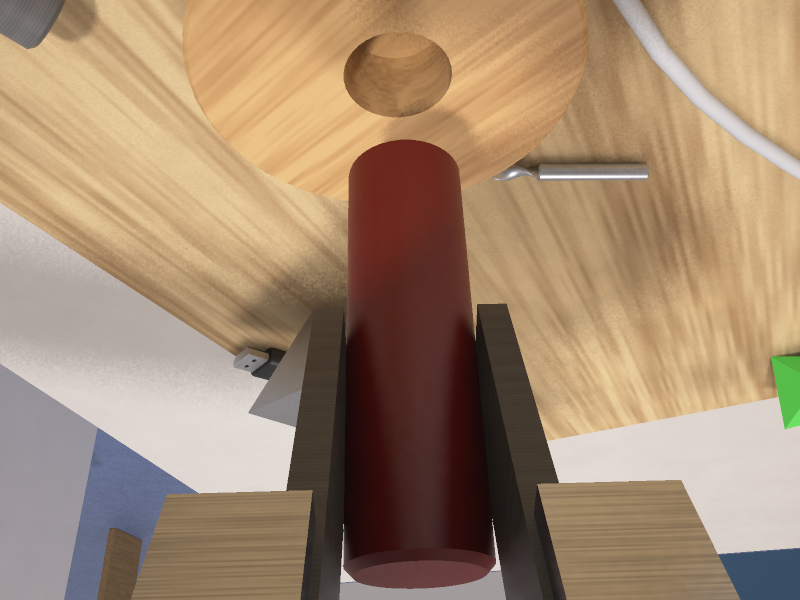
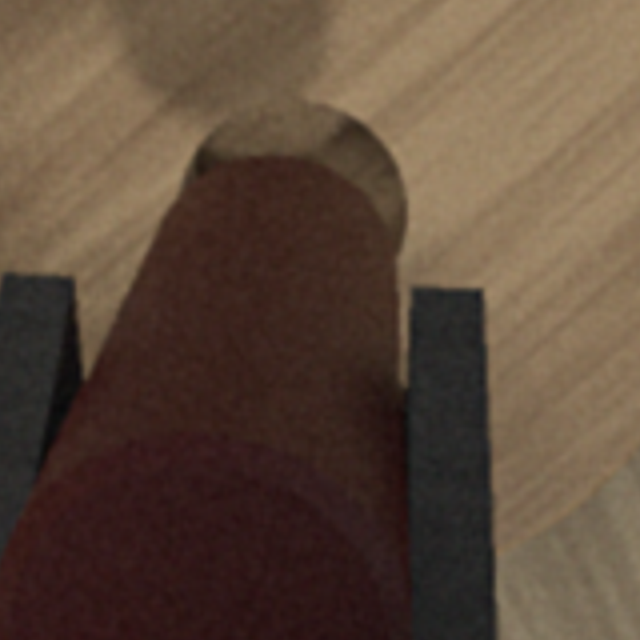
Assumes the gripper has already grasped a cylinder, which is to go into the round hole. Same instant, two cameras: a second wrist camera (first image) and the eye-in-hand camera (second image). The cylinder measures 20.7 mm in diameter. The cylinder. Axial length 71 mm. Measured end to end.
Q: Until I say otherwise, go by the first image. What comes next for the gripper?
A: It's lined up and straight, so push it straight in.
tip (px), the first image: (404, 174)
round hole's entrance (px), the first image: (397, 77)
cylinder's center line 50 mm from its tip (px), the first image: (414, 426)
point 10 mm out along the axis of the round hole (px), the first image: (399, 112)
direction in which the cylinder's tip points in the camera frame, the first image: [-0.03, -0.85, 0.53]
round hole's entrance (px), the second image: (292, 212)
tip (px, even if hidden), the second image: (273, 272)
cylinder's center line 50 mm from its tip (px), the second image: (230, 485)
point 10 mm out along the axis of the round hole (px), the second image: (287, 236)
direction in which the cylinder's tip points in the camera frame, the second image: [0.05, -0.07, 1.00]
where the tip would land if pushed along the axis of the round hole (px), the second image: (289, 207)
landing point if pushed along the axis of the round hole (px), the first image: (399, 79)
